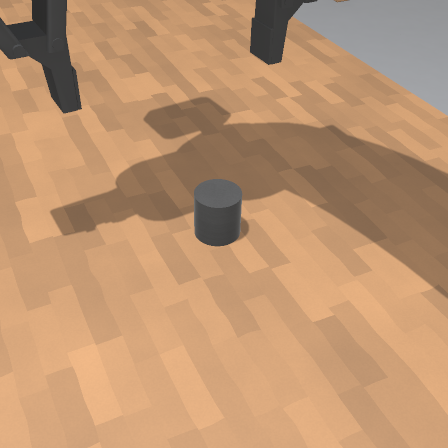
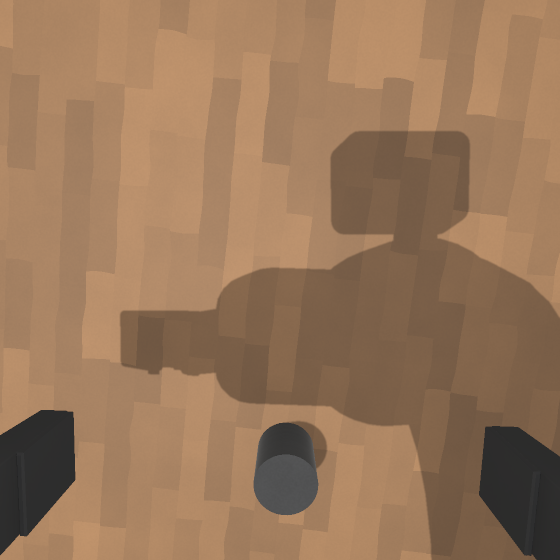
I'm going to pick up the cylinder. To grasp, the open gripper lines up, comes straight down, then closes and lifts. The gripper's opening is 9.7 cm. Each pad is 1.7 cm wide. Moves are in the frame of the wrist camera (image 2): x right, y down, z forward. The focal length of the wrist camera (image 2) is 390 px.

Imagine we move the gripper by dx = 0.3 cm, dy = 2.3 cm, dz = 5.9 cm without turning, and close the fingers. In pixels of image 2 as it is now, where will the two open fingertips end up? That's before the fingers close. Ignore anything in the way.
(162, 439) and (410, 448)

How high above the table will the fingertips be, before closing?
1.2 cm

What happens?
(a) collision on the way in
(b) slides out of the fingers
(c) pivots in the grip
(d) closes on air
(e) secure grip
e
